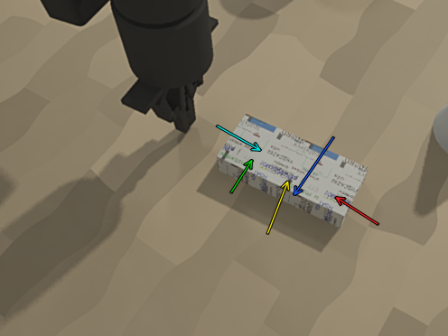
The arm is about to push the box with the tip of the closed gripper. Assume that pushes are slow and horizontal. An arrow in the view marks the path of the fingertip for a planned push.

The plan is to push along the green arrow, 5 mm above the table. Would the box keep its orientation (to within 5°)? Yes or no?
No
